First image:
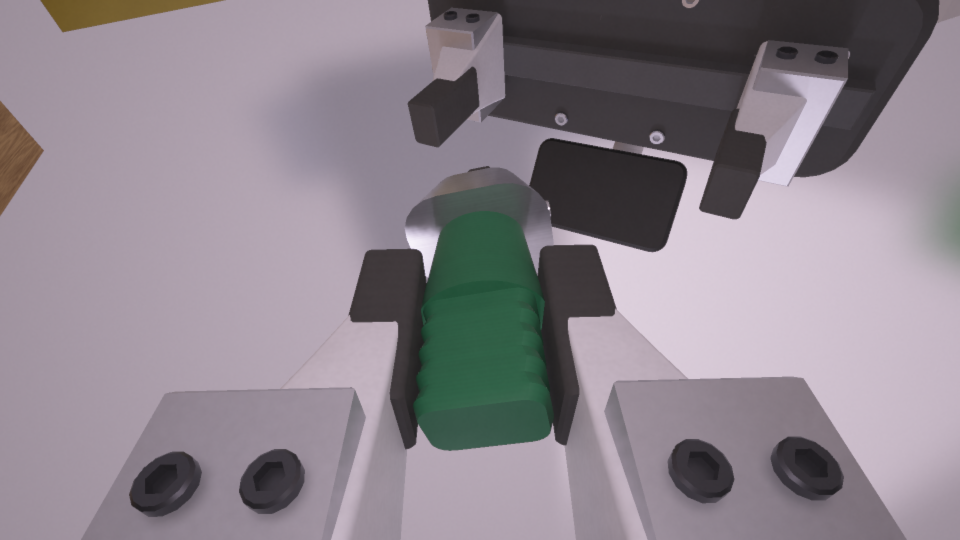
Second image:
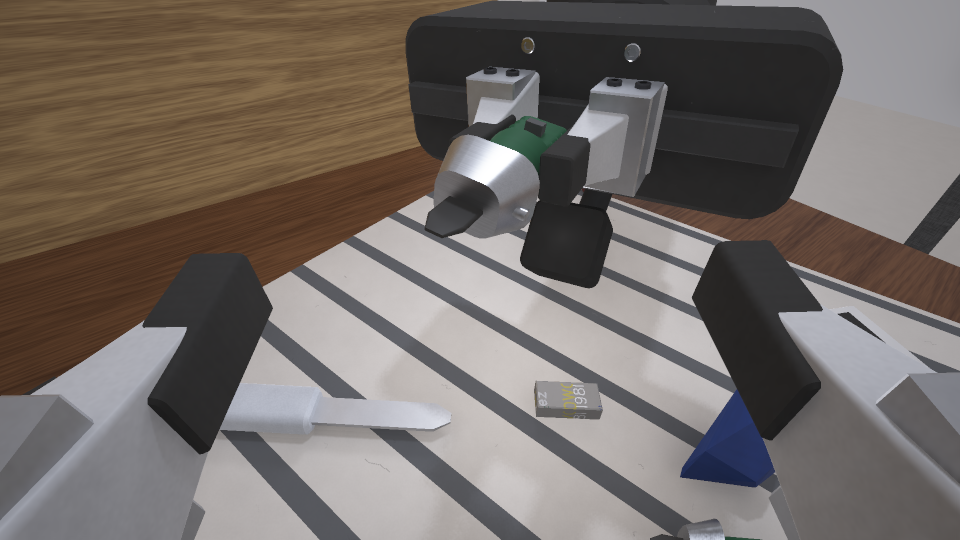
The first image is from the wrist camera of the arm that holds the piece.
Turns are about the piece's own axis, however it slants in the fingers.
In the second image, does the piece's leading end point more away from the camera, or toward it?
toward

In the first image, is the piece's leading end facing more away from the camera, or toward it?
away

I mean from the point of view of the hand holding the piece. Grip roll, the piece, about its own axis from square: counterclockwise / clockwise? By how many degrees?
counterclockwise, 11°

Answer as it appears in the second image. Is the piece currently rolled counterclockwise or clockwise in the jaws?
clockwise
